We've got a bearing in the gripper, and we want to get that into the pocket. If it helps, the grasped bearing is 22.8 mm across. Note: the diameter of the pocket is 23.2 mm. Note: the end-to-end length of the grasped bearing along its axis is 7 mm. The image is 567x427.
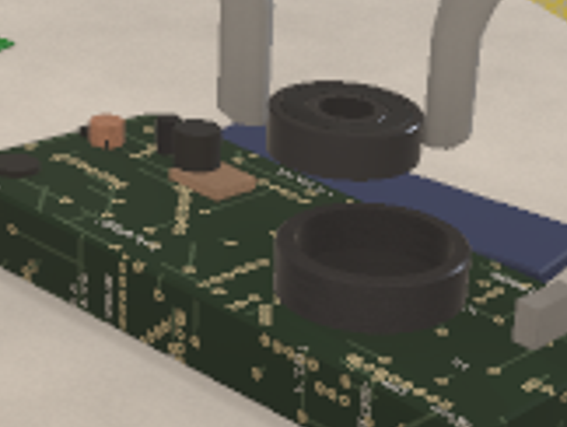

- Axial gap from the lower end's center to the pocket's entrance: 9.8 mm
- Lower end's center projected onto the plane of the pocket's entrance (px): x=340, y=208
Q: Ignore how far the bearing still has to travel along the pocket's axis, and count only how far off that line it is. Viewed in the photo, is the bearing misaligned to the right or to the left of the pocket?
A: Left
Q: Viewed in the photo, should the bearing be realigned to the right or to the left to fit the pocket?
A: Right
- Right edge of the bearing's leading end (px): x=420, y=157
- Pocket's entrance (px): x=375, y=241
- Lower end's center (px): x=344, y=150
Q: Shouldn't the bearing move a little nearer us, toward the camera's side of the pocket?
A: Yes
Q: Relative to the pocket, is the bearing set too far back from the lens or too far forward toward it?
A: Too far back from the lens, 10.6 mm.
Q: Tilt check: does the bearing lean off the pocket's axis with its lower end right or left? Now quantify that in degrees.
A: 0°
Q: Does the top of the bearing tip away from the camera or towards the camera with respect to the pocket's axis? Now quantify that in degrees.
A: 0°
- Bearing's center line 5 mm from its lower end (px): x=346, y=120
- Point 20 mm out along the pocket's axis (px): x=385, y=117
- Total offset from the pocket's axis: 12.0 mm
